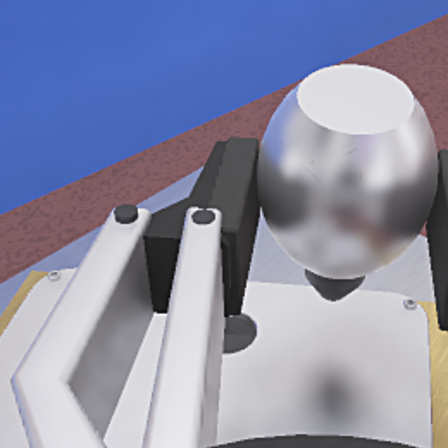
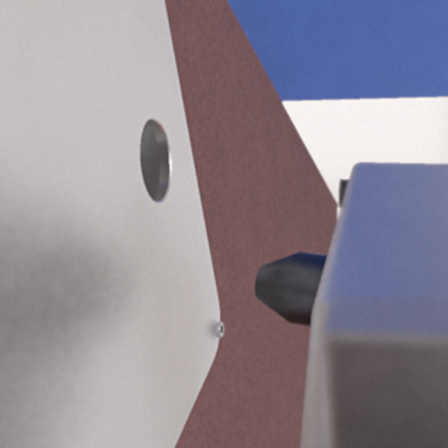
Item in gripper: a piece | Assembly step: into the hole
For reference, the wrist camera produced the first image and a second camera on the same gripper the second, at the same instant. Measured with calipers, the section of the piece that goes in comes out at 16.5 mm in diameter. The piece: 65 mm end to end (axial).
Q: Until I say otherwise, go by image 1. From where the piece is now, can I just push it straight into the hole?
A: No. Swing the piece's back end 3° left and 9° away from the camera, pivoting on its tip. Shift the piece 30 mm left and 3 mm away from the camera. Then push it straight in.
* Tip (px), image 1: (332, 289)
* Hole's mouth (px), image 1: (228, 331)
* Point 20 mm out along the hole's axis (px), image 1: (222, 280)
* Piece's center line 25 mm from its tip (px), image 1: (339, 227)
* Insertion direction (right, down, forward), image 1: [0.02, 0.82, 0.57]
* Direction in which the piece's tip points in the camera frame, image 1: [-0.04, 0.72, 0.69]
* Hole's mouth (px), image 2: (156, 161)
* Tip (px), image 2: (260, 282)
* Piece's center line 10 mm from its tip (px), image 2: (302, 288)
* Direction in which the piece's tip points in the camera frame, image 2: [-0.97, -0.14, 0.18]
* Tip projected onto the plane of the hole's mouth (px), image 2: (185, 282)
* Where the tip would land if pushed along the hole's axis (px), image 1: (331, 334)

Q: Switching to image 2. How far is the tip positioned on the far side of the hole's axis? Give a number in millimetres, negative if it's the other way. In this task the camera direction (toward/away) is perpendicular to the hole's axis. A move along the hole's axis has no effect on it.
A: 15

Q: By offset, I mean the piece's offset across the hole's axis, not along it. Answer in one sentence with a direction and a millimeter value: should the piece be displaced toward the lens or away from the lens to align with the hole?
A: It should be displaced 15 mm toward the lens.

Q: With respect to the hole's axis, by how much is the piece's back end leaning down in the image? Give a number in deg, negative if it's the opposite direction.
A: 8

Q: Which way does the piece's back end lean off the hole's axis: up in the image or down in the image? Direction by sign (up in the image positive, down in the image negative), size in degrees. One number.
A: -8
